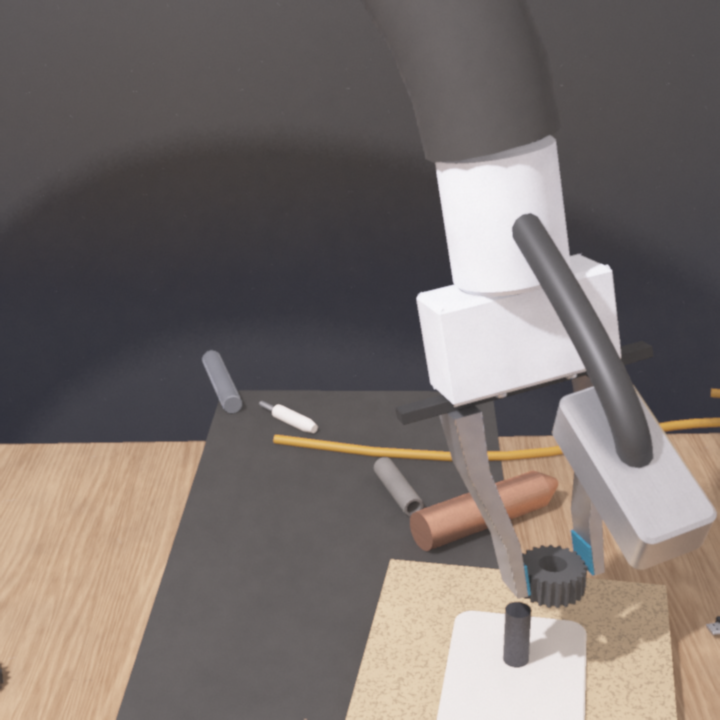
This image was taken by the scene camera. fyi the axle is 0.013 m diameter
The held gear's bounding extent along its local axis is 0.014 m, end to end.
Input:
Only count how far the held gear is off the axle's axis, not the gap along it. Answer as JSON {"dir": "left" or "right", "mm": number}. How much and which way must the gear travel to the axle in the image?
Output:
{"dir": "left", "mm": 15.2}
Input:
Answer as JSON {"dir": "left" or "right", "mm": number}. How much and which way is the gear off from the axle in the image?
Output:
{"dir": "right", "mm": 15.2}
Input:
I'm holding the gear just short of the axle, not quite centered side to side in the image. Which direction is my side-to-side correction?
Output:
Leftward.
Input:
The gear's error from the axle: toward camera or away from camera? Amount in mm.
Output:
Away from camera, 5.5 mm.
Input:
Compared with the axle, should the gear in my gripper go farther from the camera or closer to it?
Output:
It should go closer to the camera.
